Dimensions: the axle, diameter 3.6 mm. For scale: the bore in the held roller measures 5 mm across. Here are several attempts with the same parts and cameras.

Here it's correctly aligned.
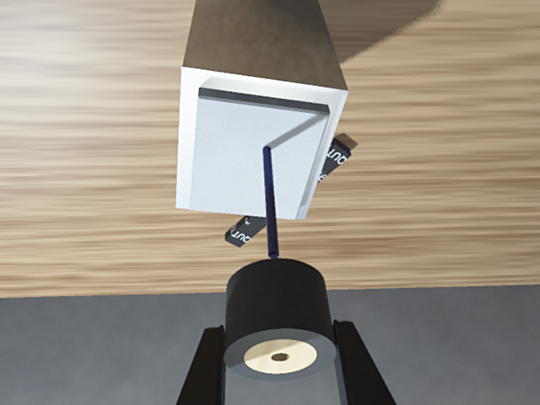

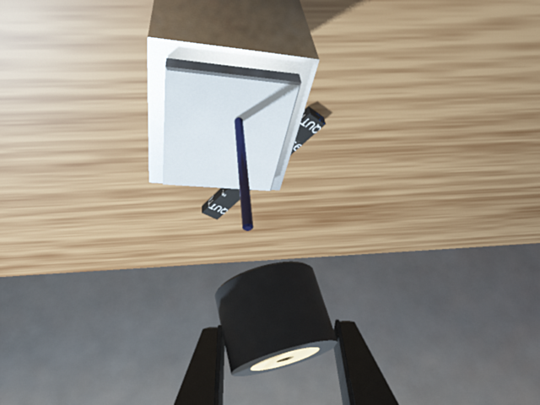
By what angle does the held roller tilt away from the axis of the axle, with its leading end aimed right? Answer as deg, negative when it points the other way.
-9

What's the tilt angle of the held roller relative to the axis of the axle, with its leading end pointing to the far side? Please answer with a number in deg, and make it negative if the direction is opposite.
-12

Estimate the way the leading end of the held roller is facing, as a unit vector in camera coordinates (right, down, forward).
[-0.26, -0.84, 0.47]

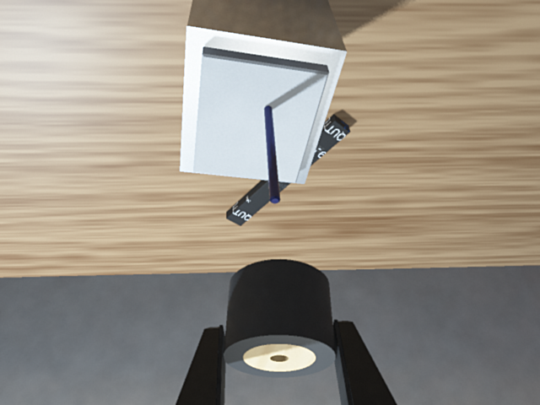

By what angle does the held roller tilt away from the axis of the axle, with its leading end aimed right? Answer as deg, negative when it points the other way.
4

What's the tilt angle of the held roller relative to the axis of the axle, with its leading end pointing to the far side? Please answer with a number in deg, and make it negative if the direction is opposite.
-4

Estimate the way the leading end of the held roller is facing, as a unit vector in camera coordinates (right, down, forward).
[0.01, -0.76, 0.65]

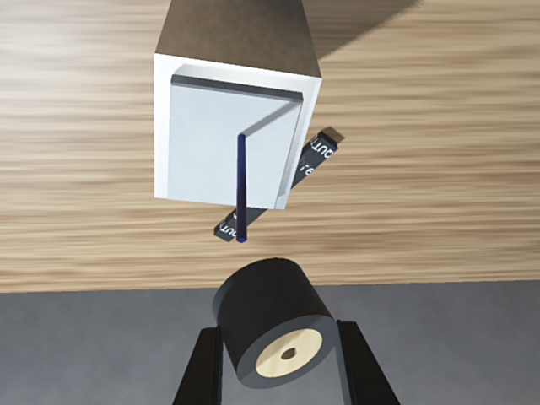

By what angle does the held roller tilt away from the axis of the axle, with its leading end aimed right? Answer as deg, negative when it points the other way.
-20

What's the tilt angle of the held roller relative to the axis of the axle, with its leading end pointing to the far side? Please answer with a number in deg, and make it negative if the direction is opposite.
6

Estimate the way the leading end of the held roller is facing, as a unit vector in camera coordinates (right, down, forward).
[-0.39, -0.58, 0.72]

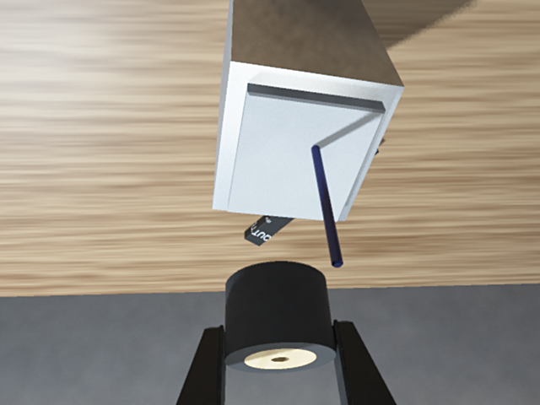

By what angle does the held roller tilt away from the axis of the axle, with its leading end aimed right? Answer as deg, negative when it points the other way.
1

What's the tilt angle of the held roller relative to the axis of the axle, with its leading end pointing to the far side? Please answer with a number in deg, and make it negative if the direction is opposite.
-10

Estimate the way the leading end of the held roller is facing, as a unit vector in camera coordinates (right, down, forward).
[-0.05, -0.82, 0.57]

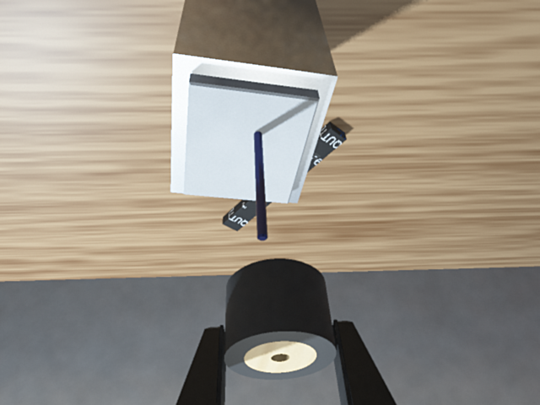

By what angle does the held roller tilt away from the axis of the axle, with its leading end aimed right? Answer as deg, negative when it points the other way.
0

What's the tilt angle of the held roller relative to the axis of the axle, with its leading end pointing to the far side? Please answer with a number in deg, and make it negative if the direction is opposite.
0

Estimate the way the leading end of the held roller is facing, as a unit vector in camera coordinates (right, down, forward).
[-0.05, -0.73, 0.69]

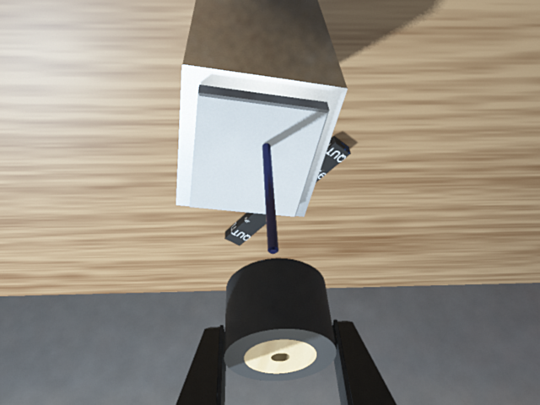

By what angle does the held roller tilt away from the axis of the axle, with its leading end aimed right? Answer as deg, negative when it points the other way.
0

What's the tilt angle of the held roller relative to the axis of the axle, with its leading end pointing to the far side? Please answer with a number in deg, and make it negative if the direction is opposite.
0

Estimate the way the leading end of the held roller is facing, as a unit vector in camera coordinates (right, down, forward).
[-0.05, -0.70, 0.71]

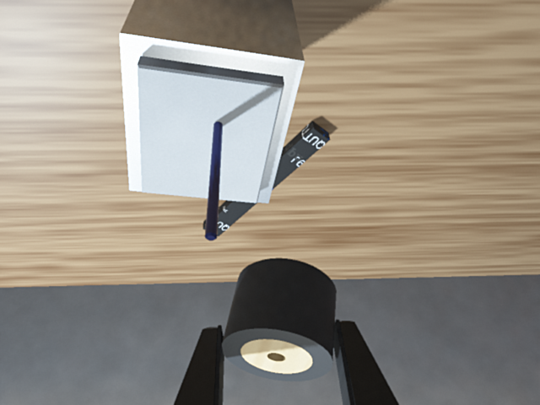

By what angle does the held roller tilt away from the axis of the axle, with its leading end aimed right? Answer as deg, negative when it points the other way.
11

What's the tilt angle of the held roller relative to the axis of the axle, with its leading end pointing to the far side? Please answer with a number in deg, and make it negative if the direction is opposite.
0

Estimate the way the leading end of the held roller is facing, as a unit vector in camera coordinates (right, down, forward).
[0.15, -0.71, 0.69]
